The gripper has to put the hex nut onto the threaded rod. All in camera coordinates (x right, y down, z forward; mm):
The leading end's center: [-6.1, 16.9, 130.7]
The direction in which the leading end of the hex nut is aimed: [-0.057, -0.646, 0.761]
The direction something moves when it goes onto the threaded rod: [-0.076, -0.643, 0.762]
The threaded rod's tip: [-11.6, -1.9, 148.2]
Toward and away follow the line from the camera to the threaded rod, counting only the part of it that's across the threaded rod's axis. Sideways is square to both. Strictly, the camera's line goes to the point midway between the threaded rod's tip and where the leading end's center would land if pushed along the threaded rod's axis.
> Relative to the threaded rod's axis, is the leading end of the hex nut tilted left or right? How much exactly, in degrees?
1 degree right
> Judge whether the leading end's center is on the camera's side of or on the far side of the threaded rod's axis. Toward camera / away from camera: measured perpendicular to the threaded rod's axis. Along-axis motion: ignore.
Far side
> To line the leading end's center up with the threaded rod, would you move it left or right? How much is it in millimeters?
3.5 mm left
